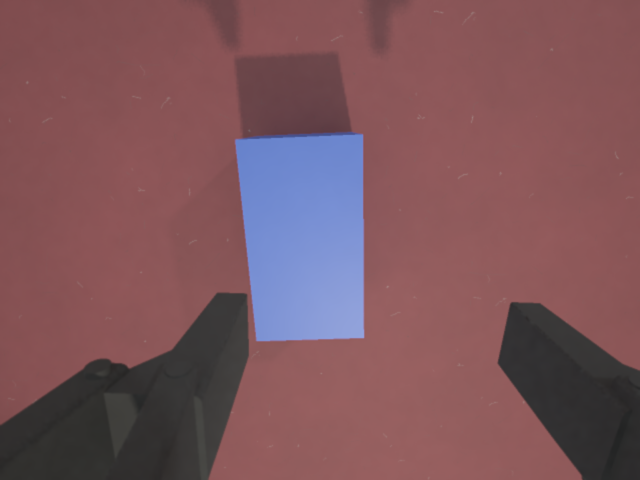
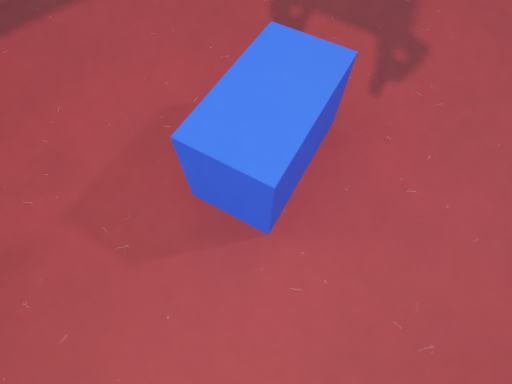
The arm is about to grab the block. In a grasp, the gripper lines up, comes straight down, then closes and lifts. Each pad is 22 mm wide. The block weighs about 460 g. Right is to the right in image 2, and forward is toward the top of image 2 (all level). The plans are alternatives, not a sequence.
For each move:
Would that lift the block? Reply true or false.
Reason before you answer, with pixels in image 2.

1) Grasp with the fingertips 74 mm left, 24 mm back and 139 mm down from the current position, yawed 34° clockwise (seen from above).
Open fingertips: [181, 136] and [214, 227]
Their height above the table: 22 mm
Way in: clear.
The fingers overlap it by 47 mm from their tips.
They meet a corner or a slope.
That's too steep for friction to hold.
Answer: false

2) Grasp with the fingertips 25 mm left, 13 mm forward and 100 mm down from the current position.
Open fingertips: [222, 70] and [326, 121]
Their height above the table: 61 mm
Way in: clear.
The fingers overlap it by 7 mm from their tips.
Width at the pads: 65 mm
Once gripped, the pads press on it head-on.
Weight: about 460 g
Center of mass: [269, 128], 4 mm horizontally from the middle of where it's gripped
The pads can hold that.
Answer: true

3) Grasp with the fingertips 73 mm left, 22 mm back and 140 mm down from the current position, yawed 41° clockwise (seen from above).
Open fingertips: [189, 133] and [210, 227]
Their height above the table: 21 mm
Way in: clear.
The fingers overlap it by 47 mm from their tips.
They meet a corner or a slope.
That's too steep for friction to hold.
Answer: false

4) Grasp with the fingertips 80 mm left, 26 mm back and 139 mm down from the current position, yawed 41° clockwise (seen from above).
Open fingertips: [179, 136] and [199, 232]
Their height above the table: 22 mm
Way in: clear.
The fingers overlap it by 47 mm from their tips.
They meet a corner or a slope.
That's too steep for friction to hold.
Answer: false

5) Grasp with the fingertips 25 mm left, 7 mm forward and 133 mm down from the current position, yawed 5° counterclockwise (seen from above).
Open fingertips: [222, 116] and [319, 157]
Their height above the table: 29 mm
Way in: clear.
The fingers overlap it by 40 mm from their tips.
Width at the pads: 64 mm
Once gripped, the pads press on it head-on.
Weight: about 460 g
Center of mass: [269, 128], 3 mm horizontally from the middle of where it's gripped
The pads can hold that.
Answer: true

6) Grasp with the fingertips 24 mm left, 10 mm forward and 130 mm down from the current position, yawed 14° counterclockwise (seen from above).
Open fingertips: [219, 115] and [323, 144]
Their height above the table: 31 mm
Way in: clear.
The fingers overlap it by 37 mm from their tips.
Width at the pads: 68 mm
Once gripped, the pads press on it about 10° from head-on.
Weight: about 460 g
Center of mass: [269, 128], 1 mm horizontally from the middle of where it's gripped
The pads can hold that.
Answer: true

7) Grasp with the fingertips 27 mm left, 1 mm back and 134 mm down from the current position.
Open fingertips: [221, 122] and [313, 172]
Their height above the table: 27 mm
Way in: clear.
The fingers overlap it by 42 mm from their tips.
Width at the pads: 65 mm
Once gripped, the pads press on it about 5° from head-on.
Weight: about 460 g
Center of mass: [269, 128], 10 mm horizontally from the middle of where it's gripped
The pads can hold that.
Answer: true

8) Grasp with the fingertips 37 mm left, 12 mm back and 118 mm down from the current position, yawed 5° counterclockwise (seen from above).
Open fingertips: [200, 122] and [306, 169]
Their height above the table: 43 mm
Way in: clear.
The fingers overlap it by 26 mm from their tips.
Width at the pads: 63 mm
Once gripped, the pads press on it head-on.
Weight: about 460 g
Center of mass: [269, 128], 24 mm horizontally from the middle of where it's gripped
The pads can hold that.
Answer: true
